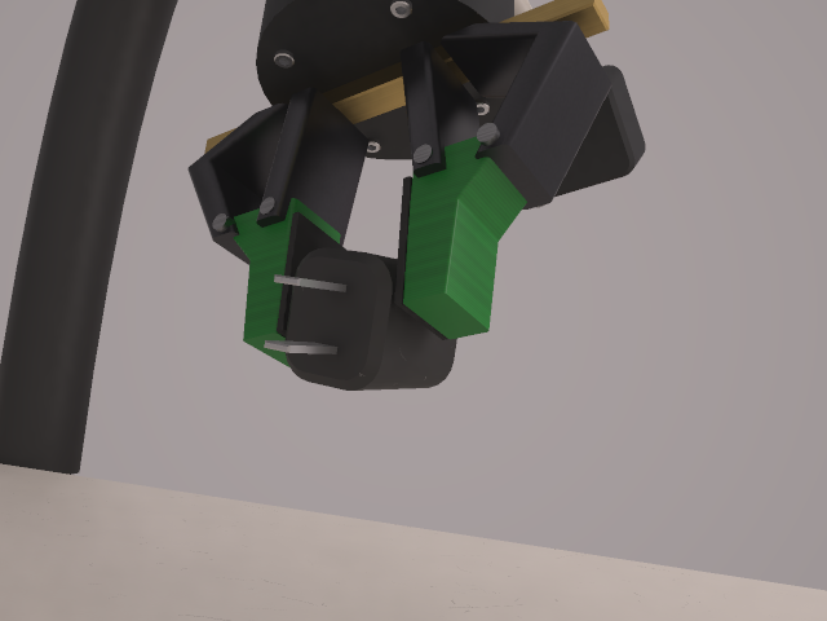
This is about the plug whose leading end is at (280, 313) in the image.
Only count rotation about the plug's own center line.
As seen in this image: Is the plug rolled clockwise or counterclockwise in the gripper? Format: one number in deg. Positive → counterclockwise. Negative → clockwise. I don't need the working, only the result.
-19
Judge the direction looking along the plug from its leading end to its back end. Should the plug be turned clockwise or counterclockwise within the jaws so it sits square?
Counterclockwise
